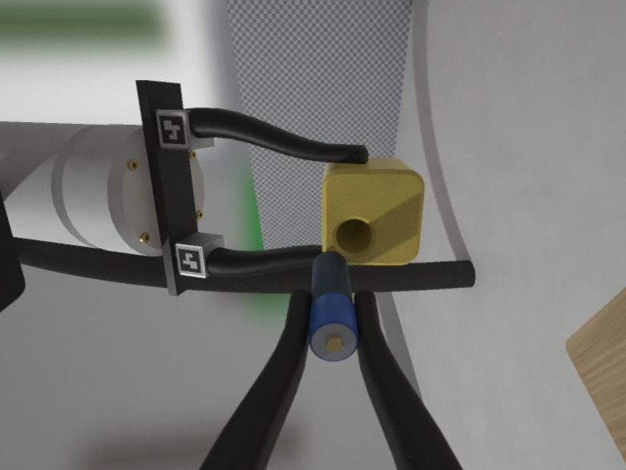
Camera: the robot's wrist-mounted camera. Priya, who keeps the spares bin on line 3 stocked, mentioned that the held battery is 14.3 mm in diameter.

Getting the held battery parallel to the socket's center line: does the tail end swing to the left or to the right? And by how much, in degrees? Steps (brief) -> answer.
Tip at x=330, y=266
50 mm back along its center line: x=334, y=342
If it were straight, that would be at x=328, y=337
The difference has a component of 5.7 px to the right
At about 3.49 px/mm, that's 5.7 / 3.49 = 1.6 mm
Its tail end leans asin(1.6 / 50) = 2° that way, so its tip points to the left
So: left, 2°
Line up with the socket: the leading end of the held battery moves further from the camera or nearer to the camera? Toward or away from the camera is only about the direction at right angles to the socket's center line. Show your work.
Tip at x=330, y=266, socket at x=354, y=237
Gap along the axis ≈ 0.5 mm
Pushed straight in, it lands at x=330, y=265
Its miss has a component of 26.9 px further from the camera
Scale that way ≈ 2.26 px/mm
Offset = 26.9 / 2.26 = 11.9 mm
So: nearer
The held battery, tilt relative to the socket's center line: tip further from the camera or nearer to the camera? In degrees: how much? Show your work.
If it were straight, the held battery would be seen about 24° from end-on
It's seen about 26° from end-on
Its tail end leans 26 - 24 = 2° further from the camera, so its tip points nearer to the camera
So: nearer, 2°
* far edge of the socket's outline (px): x=354, y=254
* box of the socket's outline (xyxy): [336, 220, 372, 254]
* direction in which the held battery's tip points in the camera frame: [-0.05, -0.36, 0.93]
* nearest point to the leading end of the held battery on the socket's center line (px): x=354, y=238
